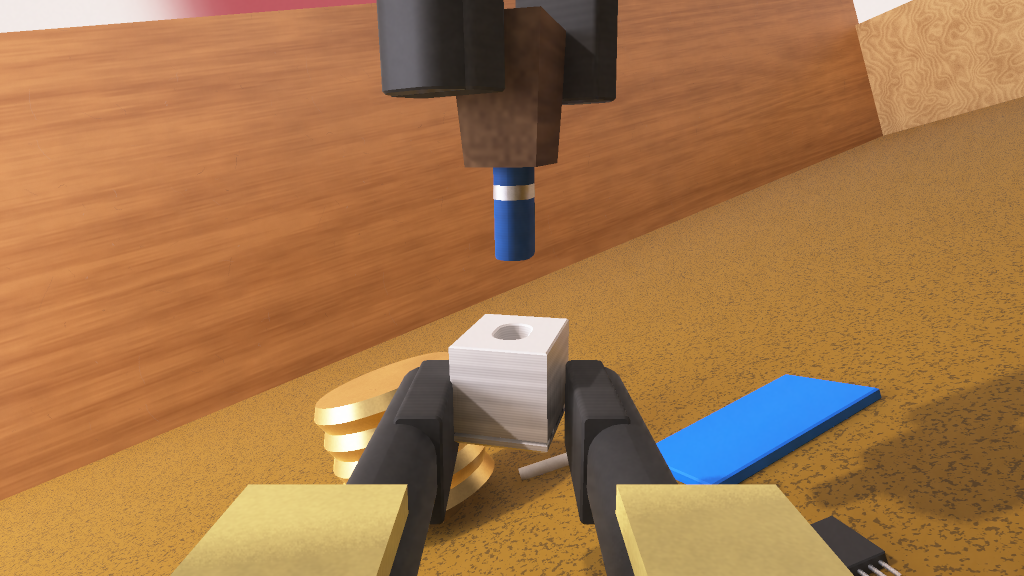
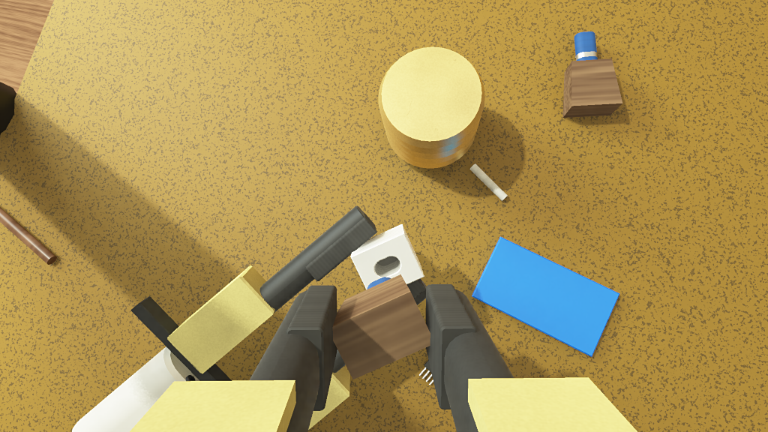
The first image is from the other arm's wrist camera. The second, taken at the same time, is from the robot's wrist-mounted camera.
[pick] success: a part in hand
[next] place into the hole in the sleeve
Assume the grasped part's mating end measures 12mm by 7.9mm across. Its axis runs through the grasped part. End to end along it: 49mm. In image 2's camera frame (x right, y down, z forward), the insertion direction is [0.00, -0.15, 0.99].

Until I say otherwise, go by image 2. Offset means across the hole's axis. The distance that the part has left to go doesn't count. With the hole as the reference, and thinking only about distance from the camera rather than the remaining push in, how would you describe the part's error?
Further from the camera than the target

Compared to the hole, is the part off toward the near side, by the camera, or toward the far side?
Toward the far side, 4 mm.

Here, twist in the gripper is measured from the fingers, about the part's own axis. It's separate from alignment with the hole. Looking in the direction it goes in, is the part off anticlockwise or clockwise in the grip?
anticlockwise

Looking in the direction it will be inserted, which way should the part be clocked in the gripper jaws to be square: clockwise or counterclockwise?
Clockwise
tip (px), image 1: (515, 256)
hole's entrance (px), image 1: (512, 331)
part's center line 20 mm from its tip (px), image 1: (514, 165)
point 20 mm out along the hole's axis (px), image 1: (511, 248)
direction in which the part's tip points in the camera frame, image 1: [0.02, 0.97, 0.23]
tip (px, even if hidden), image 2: (381, 287)
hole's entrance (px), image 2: (387, 266)
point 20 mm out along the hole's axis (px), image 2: (388, 279)
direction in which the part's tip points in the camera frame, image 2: [-0.01, -0.15, 0.99]
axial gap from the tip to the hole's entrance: 0.019 m
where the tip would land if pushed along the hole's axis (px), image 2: (381, 274)
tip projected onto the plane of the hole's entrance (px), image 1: (516, 337)
